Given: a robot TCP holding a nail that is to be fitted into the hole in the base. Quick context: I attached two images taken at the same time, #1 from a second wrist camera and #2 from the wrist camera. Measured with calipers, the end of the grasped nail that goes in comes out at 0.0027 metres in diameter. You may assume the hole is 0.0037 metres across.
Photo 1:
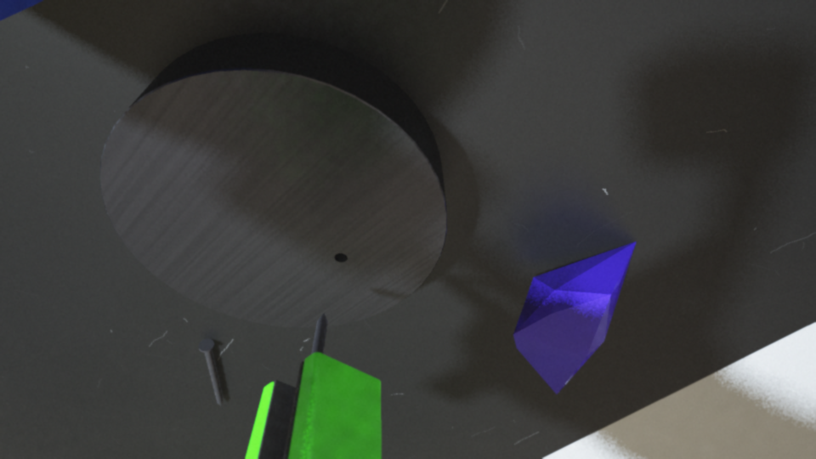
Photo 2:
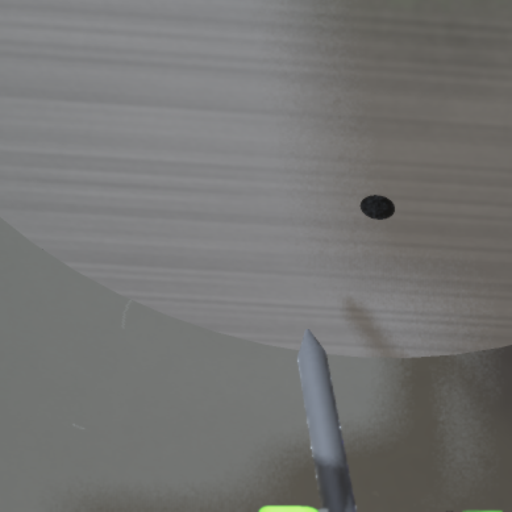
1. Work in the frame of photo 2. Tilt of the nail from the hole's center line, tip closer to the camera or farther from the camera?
farther
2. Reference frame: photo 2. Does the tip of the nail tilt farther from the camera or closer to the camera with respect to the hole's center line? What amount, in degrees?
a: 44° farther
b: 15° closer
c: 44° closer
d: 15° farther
d
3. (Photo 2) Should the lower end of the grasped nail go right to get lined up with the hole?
yes
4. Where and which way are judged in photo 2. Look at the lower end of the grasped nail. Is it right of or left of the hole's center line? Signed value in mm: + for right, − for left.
-4.3
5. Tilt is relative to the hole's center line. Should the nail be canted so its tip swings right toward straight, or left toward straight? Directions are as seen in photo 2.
Right
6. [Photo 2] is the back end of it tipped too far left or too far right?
right
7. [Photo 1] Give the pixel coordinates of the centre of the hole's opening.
[340, 257]
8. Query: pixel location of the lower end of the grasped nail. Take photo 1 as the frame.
[323, 313]
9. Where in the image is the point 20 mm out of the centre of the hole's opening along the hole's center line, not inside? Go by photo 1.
[333, 314]
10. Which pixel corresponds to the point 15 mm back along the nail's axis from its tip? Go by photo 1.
[318, 349]
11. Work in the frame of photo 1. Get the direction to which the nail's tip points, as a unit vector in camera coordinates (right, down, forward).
[-0.08, -0.38, 0.92]
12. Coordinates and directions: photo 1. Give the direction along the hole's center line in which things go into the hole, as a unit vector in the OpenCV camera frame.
[-0.01, -0.68, 0.74]
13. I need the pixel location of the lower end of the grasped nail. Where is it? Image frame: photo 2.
[307, 330]
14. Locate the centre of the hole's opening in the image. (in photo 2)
[377, 207]
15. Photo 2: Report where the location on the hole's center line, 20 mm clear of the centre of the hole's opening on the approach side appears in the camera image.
[349, 354]
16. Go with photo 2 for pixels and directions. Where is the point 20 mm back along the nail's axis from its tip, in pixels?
[333, 479]
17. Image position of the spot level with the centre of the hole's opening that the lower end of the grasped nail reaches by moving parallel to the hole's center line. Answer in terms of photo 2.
[336, 205]
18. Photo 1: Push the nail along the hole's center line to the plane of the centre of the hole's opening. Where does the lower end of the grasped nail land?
[331, 265]
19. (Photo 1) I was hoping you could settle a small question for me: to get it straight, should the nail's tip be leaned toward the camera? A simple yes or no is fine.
Yes
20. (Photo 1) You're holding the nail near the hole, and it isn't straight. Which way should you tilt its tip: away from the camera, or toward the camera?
toward
